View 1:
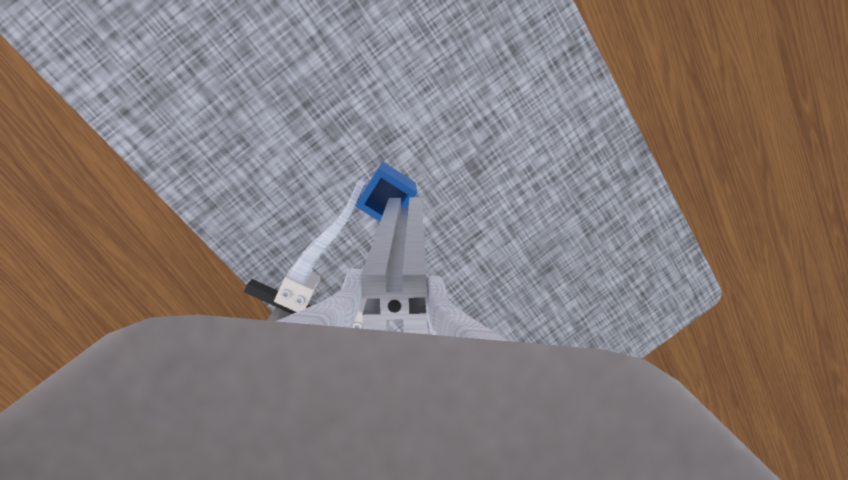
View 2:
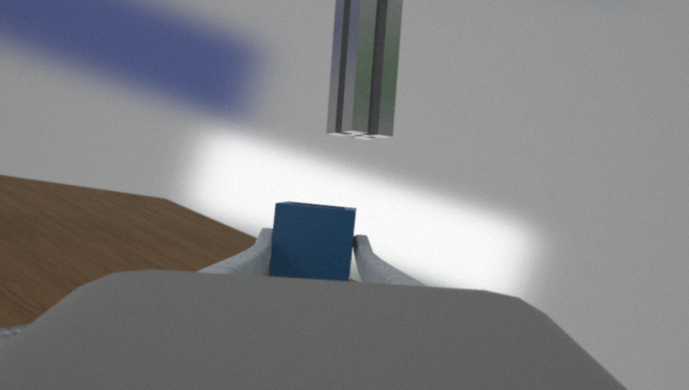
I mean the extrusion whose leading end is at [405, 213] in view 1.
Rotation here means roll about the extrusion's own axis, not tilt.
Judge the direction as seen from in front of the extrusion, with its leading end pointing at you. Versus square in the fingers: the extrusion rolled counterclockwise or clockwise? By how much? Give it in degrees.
Clockwise, 6.8°
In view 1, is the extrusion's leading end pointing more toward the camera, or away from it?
Away
